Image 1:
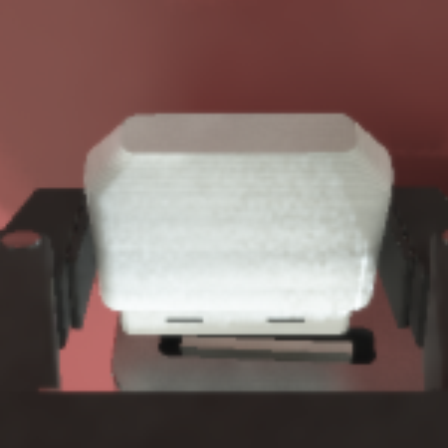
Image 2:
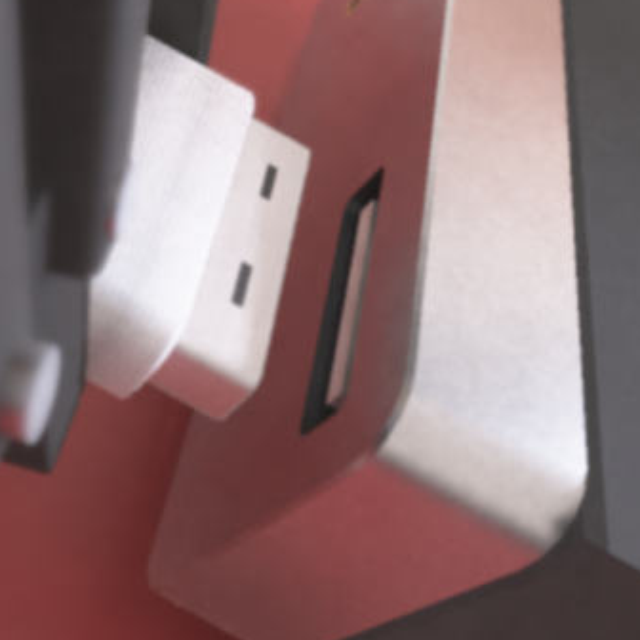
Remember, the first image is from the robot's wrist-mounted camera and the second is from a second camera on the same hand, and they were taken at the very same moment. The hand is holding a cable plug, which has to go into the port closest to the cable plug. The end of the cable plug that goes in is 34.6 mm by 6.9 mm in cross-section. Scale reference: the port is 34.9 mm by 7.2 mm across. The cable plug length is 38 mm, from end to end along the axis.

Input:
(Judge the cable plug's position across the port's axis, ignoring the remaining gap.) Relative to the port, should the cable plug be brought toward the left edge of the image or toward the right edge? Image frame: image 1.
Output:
It should be brought toward the right edge.

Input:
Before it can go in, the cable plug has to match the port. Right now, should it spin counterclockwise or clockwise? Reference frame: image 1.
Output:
clockwise

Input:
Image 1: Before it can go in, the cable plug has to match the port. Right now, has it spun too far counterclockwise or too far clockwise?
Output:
counterclockwise

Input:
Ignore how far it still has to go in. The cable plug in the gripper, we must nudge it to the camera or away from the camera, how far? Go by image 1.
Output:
Away from the camera, 1.8 mm.

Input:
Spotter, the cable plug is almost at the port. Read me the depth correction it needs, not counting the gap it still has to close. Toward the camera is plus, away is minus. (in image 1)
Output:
-1.8 mm
